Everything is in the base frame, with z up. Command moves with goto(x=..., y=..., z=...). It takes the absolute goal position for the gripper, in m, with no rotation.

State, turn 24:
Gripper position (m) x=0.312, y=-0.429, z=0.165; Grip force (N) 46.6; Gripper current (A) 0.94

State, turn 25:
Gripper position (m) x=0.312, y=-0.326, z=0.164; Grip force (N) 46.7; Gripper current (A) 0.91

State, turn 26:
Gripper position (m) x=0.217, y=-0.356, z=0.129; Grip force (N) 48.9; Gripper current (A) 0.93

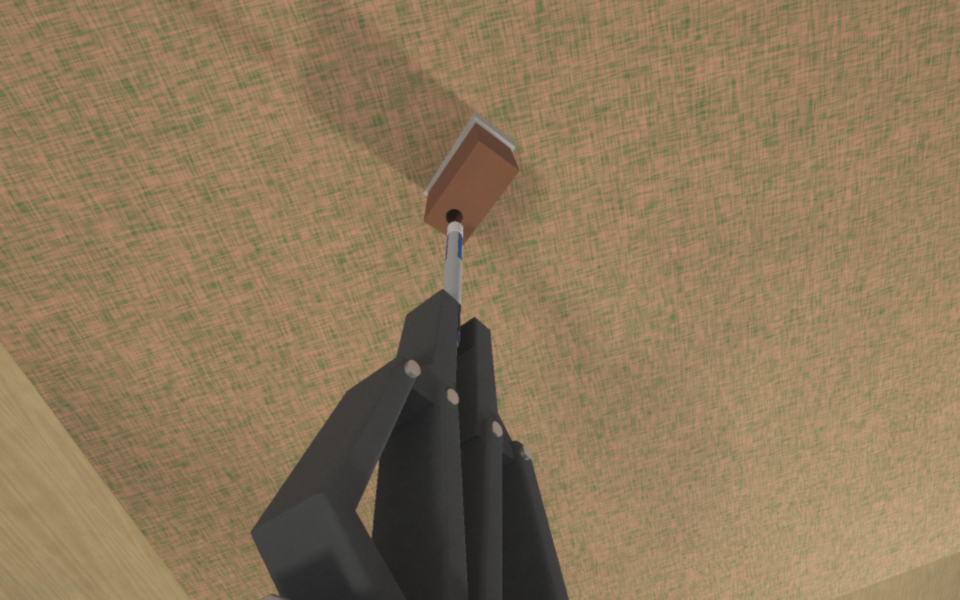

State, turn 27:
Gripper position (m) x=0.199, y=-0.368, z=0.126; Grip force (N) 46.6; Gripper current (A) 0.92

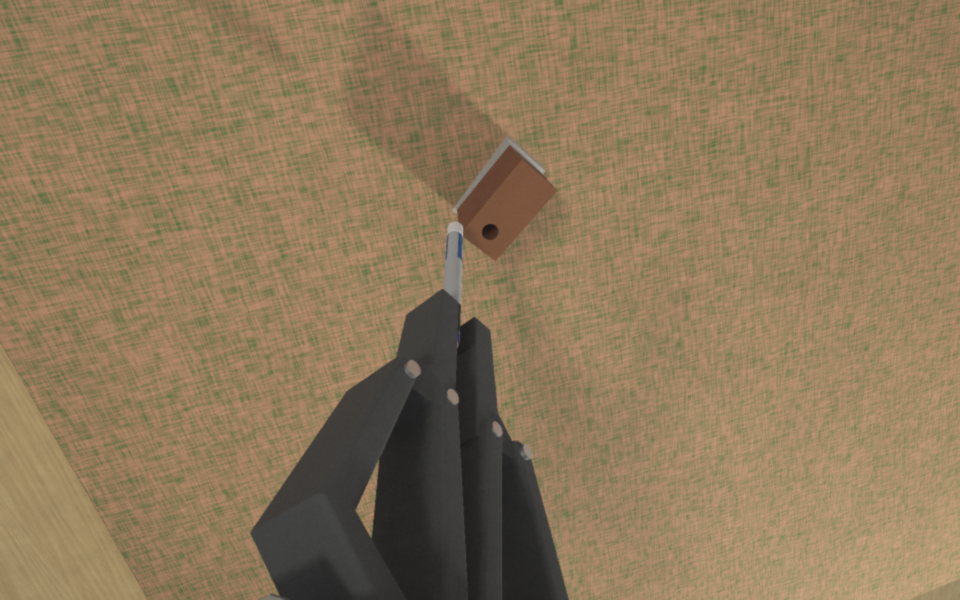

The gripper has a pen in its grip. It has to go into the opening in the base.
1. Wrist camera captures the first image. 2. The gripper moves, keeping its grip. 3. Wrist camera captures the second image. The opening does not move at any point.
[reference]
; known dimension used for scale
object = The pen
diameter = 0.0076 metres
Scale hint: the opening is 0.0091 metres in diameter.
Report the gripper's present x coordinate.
0.199
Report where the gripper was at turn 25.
x=0.312, y=-0.326, z=0.164
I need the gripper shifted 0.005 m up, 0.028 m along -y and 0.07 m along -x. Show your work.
Now at x=0.199, y=-0.368, z=0.126
Move by x=-0.070, y=-0.028, z=0.005
x: 0.199 - 0.070 = 0.129
y: -0.368 - 0.028 = -0.396
z: 0.126 + 0.005 = 0.131
Answer: goto(x=0.129, y=-0.396, z=0.131)
